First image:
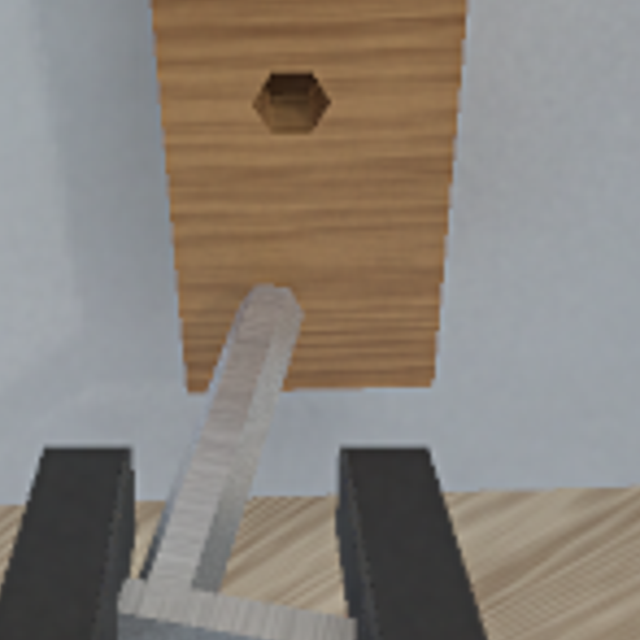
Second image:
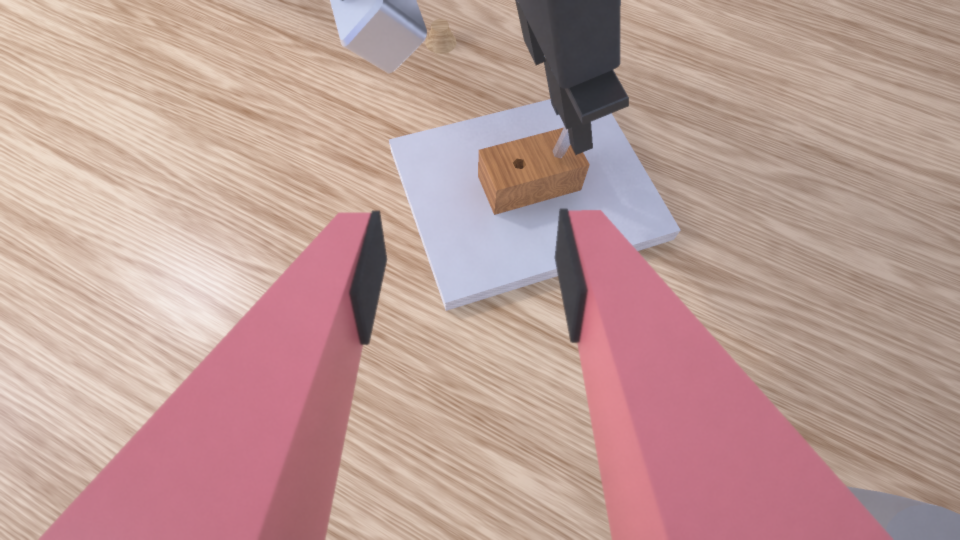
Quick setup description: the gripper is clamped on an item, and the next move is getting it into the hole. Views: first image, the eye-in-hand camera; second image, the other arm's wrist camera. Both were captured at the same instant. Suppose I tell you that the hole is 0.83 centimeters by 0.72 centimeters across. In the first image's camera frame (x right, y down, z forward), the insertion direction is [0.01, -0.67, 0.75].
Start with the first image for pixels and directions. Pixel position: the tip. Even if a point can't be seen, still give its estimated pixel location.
(272, 306)
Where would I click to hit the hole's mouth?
(291, 103)
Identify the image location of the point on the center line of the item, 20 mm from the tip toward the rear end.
(233, 421)
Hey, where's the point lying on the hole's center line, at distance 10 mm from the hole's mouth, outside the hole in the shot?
(295, 152)
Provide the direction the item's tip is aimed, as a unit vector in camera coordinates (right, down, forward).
[0.23, -0.65, 0.73]
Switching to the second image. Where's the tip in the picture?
(558, 153)
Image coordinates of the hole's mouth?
(519, 163)
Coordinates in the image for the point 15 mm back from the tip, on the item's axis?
(564, 141)
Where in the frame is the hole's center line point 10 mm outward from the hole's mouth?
(521, 153)
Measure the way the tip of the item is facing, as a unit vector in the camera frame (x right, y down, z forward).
[-0.09, 0.24, 0.97]
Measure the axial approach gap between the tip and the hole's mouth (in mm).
3.9
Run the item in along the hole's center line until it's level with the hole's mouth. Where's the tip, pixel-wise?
(557, 157)
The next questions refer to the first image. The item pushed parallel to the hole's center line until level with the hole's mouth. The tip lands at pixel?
(271, 286)
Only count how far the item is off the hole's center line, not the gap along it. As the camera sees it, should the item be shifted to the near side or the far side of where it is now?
the near side
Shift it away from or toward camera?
Toward
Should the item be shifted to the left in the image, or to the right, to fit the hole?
It should be shifted to the right.
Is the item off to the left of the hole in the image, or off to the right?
It's off to the left.
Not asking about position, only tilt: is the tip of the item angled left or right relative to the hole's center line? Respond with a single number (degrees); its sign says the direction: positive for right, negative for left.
13
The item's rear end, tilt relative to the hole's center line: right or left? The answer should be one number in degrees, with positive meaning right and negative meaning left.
-13
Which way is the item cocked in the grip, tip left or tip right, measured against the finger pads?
Right
